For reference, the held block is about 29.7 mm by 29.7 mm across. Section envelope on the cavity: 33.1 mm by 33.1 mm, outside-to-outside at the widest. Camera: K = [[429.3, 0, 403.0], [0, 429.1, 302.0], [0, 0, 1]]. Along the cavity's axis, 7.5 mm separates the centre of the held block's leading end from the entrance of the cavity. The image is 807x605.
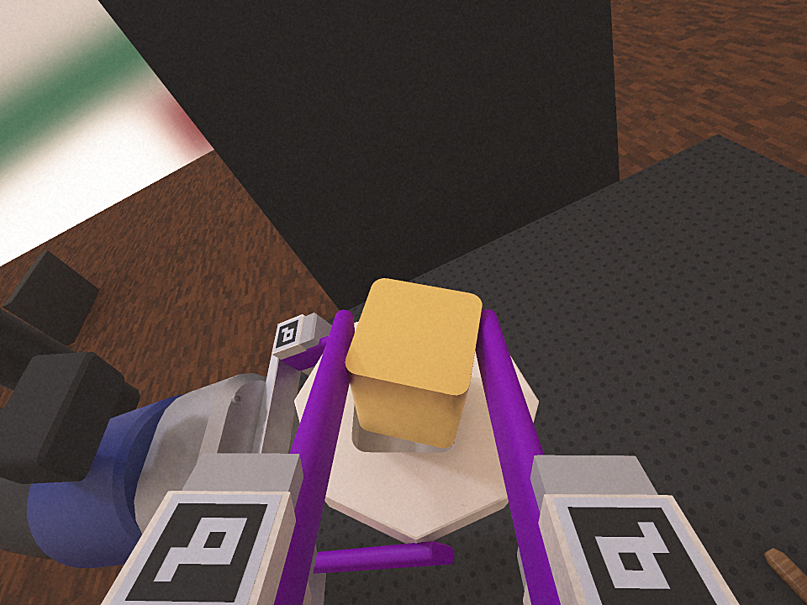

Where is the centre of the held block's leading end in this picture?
(414, 394)

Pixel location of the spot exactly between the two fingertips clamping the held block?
(415, 333)

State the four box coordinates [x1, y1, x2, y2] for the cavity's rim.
[350, 358, 456, 452]

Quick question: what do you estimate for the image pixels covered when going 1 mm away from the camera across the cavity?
2.8

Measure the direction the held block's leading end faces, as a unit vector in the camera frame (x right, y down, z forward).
[0.01, 0.59, 0.80]

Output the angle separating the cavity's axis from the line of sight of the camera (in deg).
23.0°

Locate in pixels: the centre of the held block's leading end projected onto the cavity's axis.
(403, 392)

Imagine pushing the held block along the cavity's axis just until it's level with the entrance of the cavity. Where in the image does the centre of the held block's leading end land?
(414, 403)

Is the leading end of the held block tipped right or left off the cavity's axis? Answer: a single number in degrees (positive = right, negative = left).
-1.0

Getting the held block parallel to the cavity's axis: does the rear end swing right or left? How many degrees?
Left, 1.0°

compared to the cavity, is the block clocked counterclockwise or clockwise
clockwise

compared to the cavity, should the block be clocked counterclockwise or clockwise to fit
counterclockwise

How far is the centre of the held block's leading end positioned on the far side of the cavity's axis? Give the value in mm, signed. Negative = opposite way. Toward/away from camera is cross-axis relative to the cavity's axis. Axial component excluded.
-0.6

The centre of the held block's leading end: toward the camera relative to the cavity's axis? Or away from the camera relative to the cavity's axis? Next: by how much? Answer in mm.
Toward, 0.6 mm

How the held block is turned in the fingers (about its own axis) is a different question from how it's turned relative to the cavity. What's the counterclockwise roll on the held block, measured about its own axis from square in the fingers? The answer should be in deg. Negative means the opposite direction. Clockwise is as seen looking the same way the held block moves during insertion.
-12.5
